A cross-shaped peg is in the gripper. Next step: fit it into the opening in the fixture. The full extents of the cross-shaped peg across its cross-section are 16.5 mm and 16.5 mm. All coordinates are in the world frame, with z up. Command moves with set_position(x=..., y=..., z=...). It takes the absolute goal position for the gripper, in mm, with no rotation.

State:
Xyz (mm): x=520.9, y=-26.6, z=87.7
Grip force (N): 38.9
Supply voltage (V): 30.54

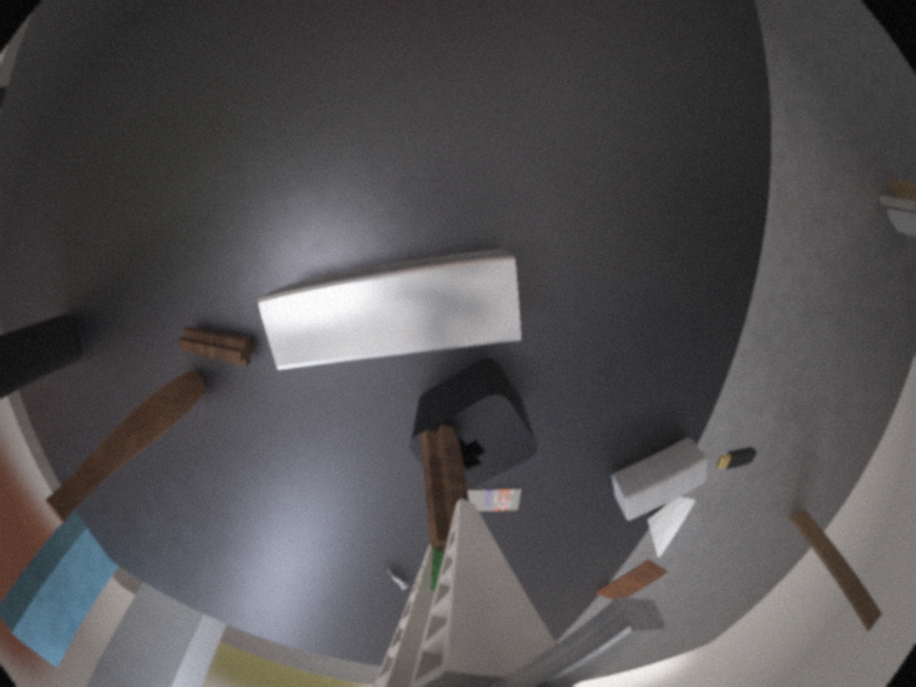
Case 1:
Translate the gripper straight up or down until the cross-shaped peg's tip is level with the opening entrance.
set_position(x=520.9, y=-26.6, z=85.1)
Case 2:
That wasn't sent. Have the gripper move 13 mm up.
set_position(x=520.9, y=-26.6, z=100.7)
